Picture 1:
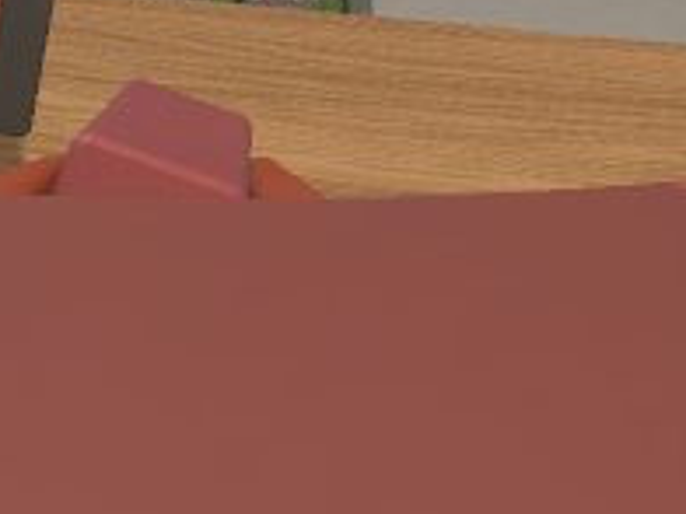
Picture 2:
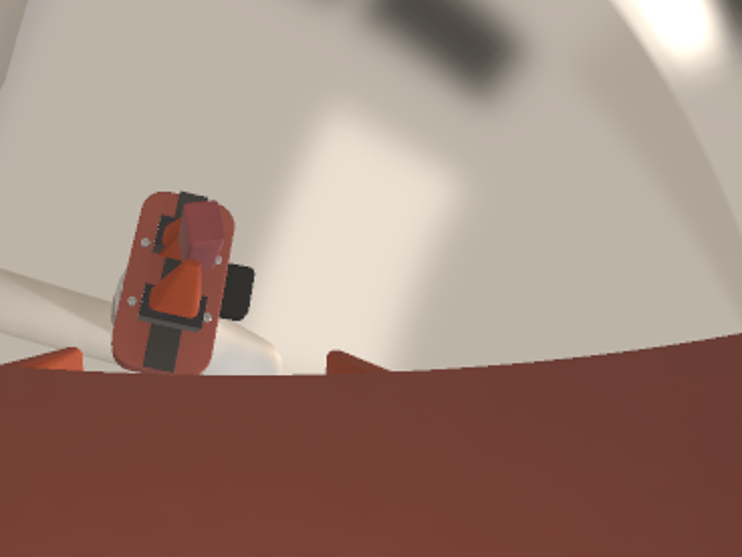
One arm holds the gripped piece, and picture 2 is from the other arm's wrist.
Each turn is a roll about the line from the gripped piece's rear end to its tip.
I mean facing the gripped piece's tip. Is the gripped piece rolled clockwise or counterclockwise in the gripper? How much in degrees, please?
Counterclockwise, 20°
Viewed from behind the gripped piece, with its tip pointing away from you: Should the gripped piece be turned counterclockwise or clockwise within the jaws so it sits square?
Counterclockwise
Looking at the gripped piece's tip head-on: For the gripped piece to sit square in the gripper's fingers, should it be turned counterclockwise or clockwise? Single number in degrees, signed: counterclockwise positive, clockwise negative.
-20
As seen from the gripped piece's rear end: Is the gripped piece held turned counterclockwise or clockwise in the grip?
Clockwise
